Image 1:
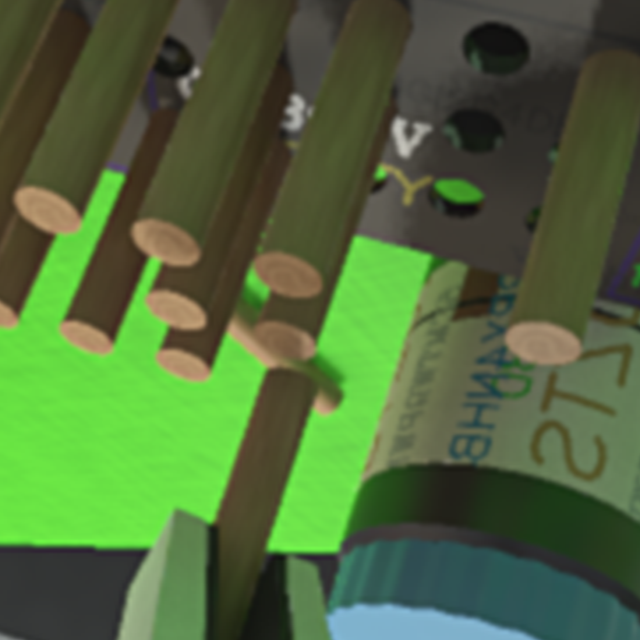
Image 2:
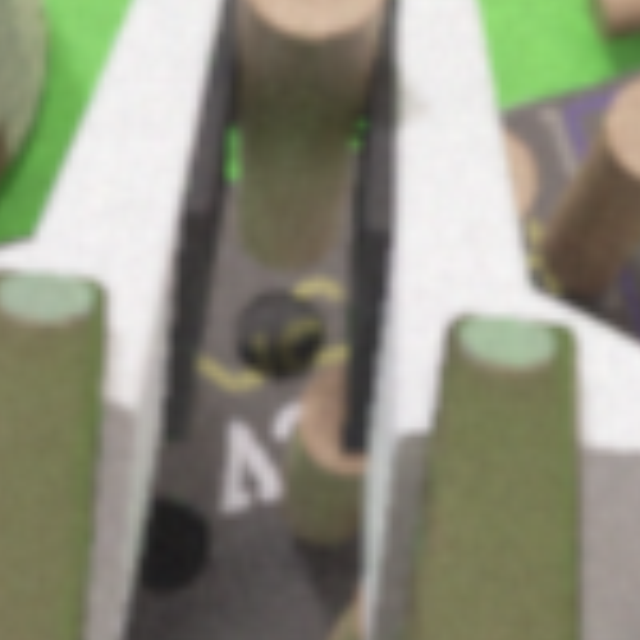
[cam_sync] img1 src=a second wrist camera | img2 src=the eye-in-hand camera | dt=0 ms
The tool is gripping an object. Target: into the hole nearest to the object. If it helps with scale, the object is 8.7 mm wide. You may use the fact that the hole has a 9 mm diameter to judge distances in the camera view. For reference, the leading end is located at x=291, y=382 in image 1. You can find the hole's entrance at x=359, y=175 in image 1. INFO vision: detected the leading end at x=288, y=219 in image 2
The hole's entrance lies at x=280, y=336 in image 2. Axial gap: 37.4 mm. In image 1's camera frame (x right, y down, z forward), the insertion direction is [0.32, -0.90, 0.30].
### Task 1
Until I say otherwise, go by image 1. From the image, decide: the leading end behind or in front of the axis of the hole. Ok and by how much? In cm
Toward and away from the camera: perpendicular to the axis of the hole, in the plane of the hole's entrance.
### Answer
0.17 cm behind
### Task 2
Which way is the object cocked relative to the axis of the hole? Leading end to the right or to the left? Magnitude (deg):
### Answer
1° left
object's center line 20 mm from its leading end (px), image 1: x=251, y=501
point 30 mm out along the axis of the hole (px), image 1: x=304, y=334
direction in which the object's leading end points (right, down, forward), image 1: [0.31, -0.90, 0.30]
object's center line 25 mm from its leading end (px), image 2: x=297, y=130
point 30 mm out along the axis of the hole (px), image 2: x=293, y=260
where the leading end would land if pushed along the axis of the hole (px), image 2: x=271, y=319
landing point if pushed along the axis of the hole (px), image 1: x=360, y=182
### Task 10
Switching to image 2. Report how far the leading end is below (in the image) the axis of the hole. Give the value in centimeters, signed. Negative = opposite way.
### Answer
-0.16
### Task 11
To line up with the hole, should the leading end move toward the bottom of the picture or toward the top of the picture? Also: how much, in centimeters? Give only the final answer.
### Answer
0.16 cm down
